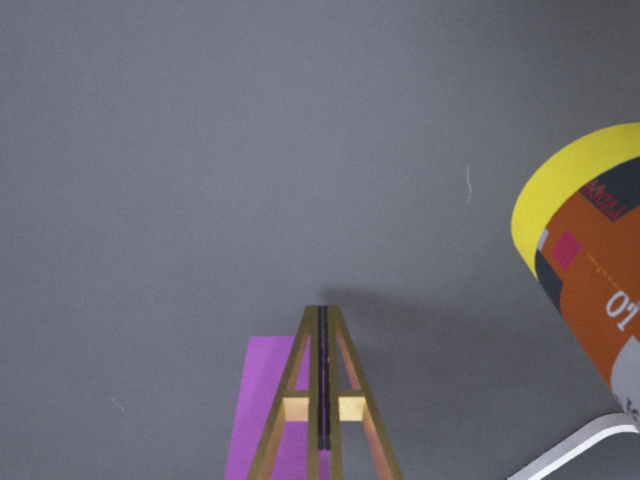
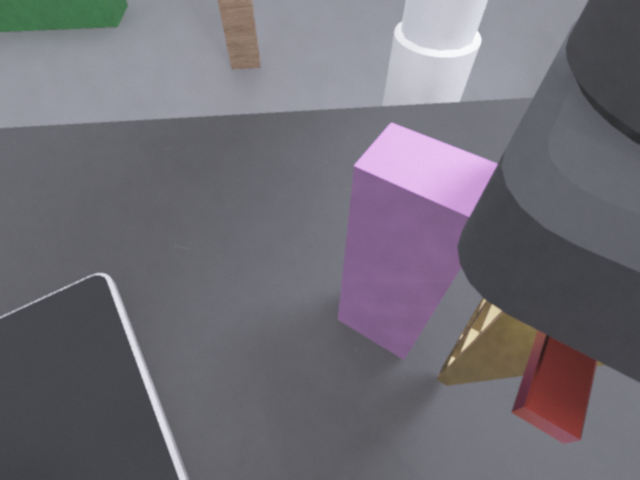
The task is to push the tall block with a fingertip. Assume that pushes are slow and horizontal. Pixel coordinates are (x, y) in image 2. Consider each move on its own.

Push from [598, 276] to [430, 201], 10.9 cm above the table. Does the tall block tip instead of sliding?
Yes

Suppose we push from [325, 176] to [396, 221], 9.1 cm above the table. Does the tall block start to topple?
Yes.
